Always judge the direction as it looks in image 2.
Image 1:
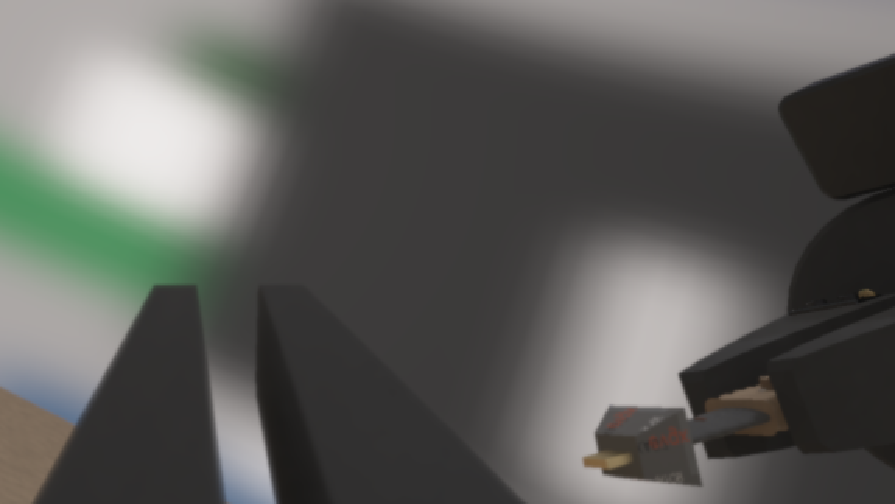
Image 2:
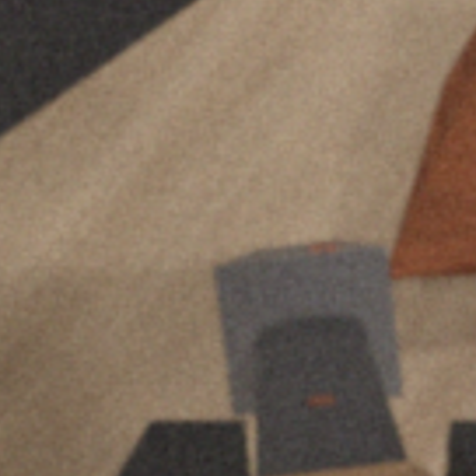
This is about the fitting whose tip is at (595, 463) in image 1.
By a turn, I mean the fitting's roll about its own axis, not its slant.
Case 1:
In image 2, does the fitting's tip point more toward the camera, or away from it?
Away

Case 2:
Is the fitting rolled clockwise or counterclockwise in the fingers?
Counterclockwise

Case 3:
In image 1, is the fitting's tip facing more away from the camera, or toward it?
Toward
